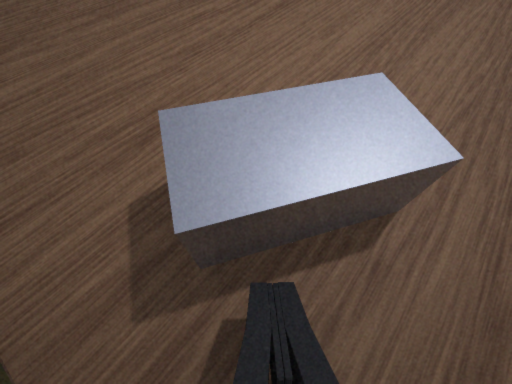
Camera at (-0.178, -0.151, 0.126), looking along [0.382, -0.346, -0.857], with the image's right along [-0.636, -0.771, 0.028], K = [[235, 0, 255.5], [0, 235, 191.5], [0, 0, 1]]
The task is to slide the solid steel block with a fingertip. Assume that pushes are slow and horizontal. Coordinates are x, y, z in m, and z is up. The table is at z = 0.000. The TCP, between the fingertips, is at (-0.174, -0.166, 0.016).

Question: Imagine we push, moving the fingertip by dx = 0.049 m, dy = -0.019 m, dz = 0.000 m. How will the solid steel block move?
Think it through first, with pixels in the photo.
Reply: The push goes from (271, 300) to (237, 198).
In the photo, it goes mostly up.
The center of mass is at (294, 167). Projected to the push's height, it's at (291, 177).
The push's line passes left of the center of mass.
Pushing up, left of the center of mass, turns it clockwise.
Answer: It slides, and turns clockwise by about 25° (seen from above).
